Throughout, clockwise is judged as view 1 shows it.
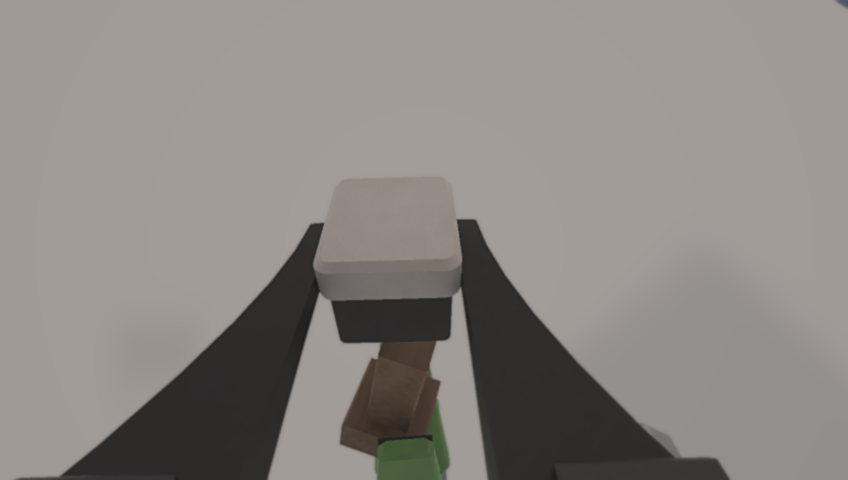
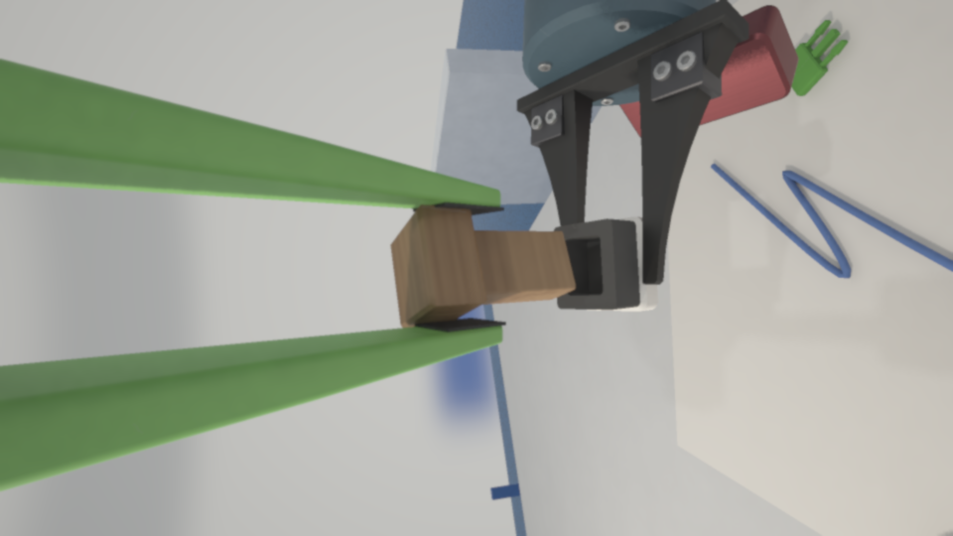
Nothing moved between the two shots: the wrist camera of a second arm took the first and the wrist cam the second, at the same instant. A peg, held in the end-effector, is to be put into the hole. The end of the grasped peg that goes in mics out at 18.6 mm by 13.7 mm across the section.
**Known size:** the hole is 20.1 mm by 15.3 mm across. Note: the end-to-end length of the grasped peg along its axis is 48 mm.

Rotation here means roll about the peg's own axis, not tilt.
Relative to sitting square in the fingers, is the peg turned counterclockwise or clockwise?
Clockwise
